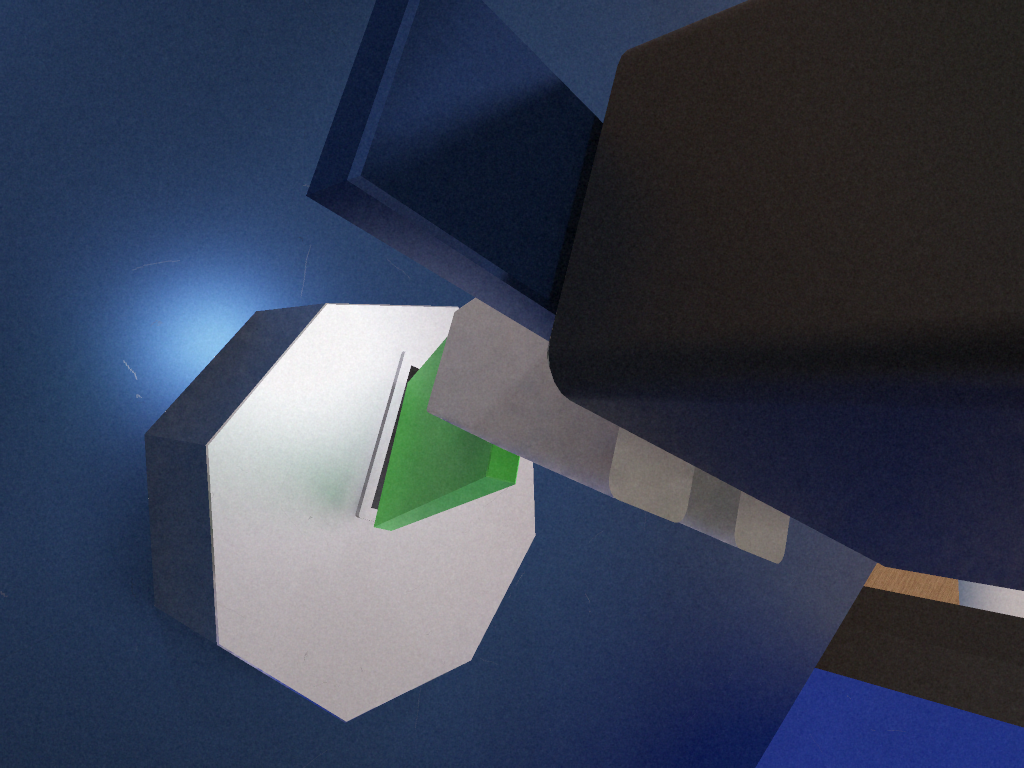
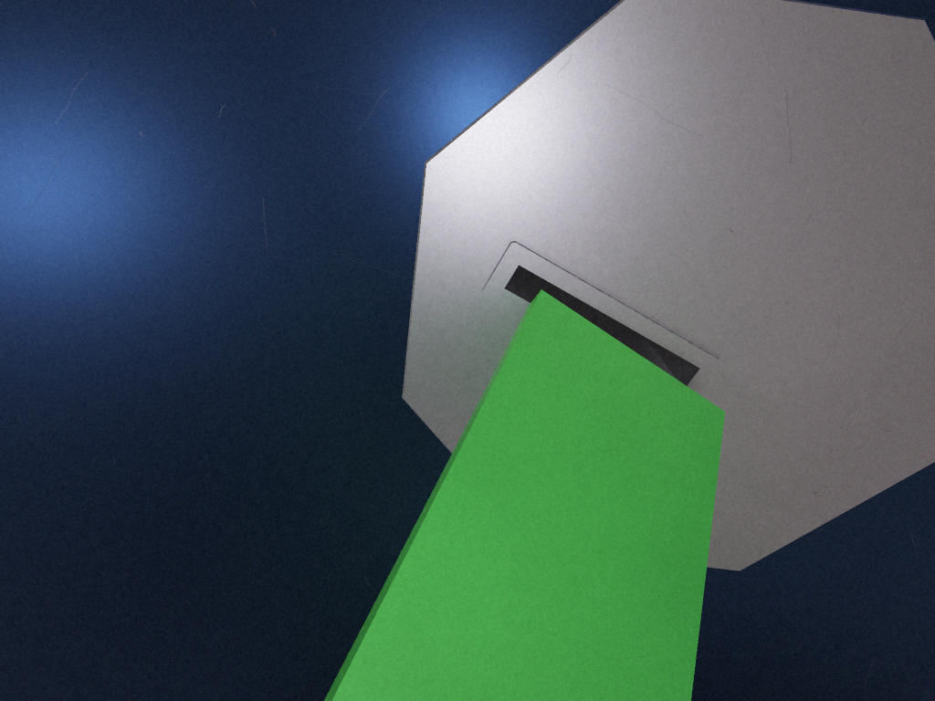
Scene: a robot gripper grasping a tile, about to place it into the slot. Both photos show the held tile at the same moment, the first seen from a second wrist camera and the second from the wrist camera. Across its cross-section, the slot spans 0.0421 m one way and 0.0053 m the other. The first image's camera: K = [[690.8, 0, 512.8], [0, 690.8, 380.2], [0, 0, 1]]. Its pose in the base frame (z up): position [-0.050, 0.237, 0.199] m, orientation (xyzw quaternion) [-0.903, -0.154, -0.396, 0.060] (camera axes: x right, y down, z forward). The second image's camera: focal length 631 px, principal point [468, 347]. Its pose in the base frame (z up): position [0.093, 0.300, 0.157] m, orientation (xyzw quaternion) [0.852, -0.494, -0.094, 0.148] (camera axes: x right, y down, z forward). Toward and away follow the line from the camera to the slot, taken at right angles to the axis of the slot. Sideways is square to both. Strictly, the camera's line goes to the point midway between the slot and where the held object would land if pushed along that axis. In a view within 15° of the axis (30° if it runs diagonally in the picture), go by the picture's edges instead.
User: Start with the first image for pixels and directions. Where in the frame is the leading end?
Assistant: [399, 454]

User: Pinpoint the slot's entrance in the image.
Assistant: [398, 437]

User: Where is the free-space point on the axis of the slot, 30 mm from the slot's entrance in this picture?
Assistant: [471, 445]

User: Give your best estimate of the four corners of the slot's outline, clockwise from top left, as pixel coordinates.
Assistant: [411, 365], [424, 371], [385, 511], [371, 507]

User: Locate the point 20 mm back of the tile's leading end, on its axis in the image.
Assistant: [417, 440]

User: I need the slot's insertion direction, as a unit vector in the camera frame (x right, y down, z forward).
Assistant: [-0.73, -0.01, 0.68]

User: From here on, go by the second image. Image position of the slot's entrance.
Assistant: [604, 329]

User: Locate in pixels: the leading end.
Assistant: [626, 357]

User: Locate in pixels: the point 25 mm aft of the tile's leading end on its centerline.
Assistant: [597, 455]

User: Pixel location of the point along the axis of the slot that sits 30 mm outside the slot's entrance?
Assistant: [642, 392]

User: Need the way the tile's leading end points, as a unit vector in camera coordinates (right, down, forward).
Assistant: [0.36, -0.62, 0.69]

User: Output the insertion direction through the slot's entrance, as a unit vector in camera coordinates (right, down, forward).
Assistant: [0.01, -0.34, 0.94]

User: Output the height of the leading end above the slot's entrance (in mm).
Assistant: 4.8

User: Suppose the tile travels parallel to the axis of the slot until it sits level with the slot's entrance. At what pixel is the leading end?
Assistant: [621, 348]

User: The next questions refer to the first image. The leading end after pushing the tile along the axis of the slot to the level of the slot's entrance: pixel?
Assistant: [389, 453]

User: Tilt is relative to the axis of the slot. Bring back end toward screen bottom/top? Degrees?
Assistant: Toward screen bottom, 12.3°

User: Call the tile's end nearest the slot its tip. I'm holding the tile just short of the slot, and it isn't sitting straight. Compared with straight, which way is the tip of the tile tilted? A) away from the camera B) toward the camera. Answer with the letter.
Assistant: A

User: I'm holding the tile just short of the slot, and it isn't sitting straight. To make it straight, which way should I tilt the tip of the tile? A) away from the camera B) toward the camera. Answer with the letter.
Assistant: B

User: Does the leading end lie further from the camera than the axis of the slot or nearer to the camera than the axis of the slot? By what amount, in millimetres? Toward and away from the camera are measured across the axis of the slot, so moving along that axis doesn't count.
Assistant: 2.6 mm nearer

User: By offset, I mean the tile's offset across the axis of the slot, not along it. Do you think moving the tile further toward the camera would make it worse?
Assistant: Yes

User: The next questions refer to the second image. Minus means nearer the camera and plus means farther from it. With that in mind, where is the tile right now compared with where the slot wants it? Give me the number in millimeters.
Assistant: +5.4 mm

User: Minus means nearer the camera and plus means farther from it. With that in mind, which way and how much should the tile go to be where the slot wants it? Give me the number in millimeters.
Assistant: -5.4 mm
